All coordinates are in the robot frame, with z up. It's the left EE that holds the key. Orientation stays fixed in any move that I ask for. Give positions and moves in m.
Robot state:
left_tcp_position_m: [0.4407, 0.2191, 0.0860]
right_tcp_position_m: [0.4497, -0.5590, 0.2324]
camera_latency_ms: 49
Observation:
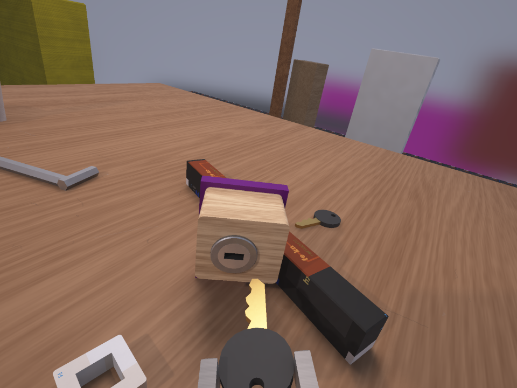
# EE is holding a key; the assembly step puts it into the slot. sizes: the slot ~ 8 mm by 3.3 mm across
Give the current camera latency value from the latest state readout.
49 ms
